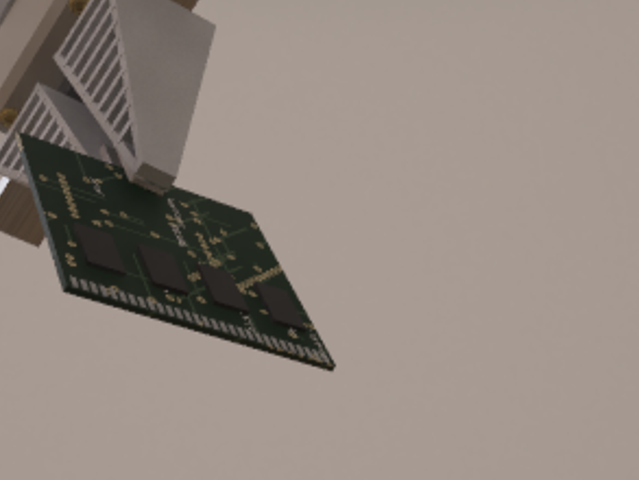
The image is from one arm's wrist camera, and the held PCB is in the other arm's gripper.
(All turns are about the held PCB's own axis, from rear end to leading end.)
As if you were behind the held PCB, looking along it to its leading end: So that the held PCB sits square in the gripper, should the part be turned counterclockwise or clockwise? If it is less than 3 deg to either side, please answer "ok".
counterclockwise
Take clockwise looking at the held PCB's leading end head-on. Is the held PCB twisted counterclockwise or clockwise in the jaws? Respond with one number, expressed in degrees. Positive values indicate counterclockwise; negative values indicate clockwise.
+5.8
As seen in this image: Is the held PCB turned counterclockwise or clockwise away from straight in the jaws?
counterclockwise
